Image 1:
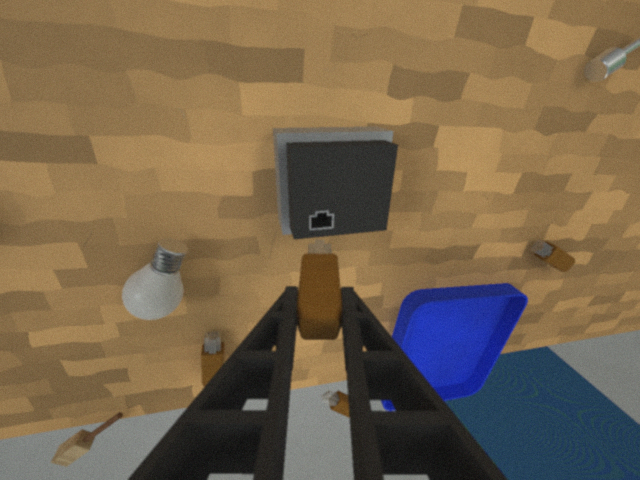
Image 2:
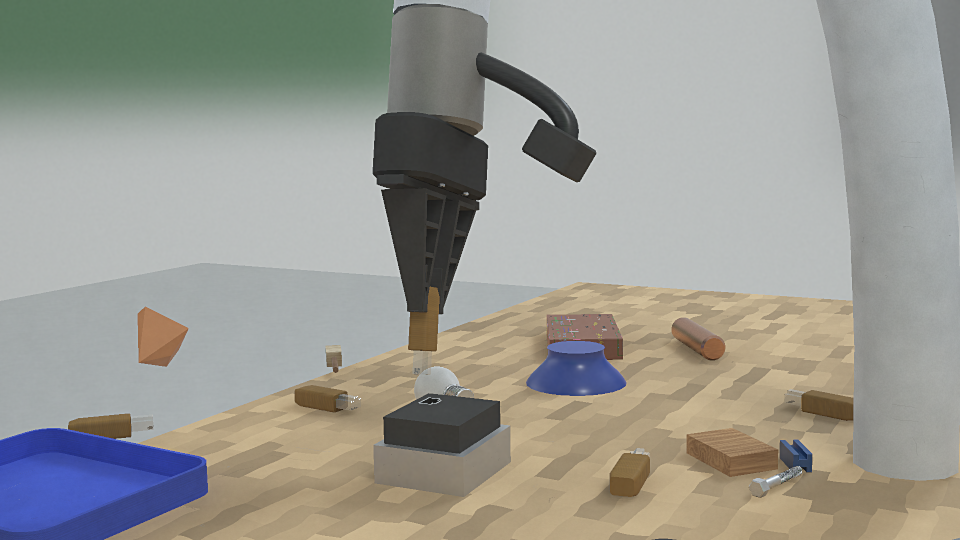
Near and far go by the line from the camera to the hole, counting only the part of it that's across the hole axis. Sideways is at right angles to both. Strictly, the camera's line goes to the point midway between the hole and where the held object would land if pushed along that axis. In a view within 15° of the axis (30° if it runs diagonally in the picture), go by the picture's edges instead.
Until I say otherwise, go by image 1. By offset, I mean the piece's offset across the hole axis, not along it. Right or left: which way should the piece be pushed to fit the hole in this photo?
It should be pushed to the right.

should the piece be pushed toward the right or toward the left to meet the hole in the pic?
toward the right

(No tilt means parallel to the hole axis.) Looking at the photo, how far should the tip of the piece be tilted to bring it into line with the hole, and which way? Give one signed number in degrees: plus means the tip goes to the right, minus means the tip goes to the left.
-13.3°

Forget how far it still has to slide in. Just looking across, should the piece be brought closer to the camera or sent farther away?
closer
